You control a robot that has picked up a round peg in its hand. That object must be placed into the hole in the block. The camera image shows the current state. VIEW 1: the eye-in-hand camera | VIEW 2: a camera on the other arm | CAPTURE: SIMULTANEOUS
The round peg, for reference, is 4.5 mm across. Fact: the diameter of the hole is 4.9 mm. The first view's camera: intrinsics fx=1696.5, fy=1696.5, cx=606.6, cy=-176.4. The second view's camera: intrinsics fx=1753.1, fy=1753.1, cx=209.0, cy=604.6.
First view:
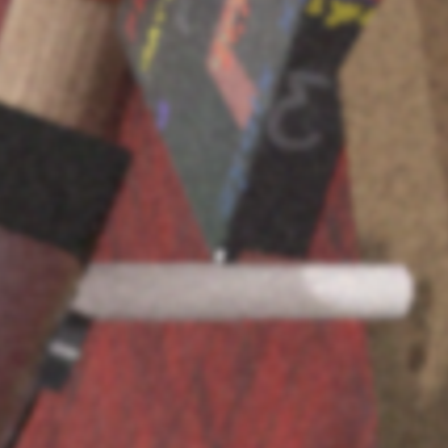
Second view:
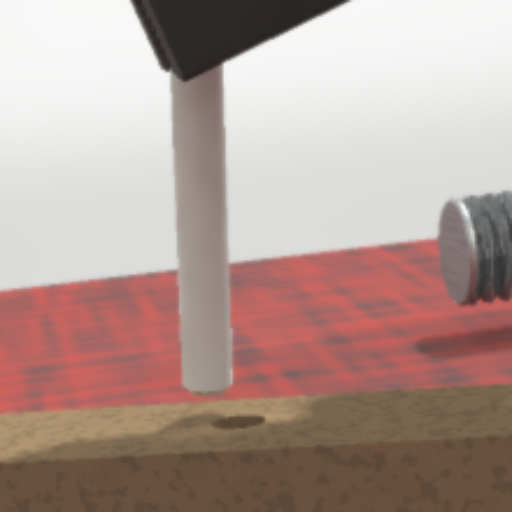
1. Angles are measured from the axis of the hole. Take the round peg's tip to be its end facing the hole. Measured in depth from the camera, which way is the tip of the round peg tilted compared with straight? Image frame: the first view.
Toward the camera

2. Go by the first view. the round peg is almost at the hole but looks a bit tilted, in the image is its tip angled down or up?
its tip is angled up.

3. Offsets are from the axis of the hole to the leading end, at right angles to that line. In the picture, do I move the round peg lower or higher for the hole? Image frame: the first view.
Move it lower in the picture.
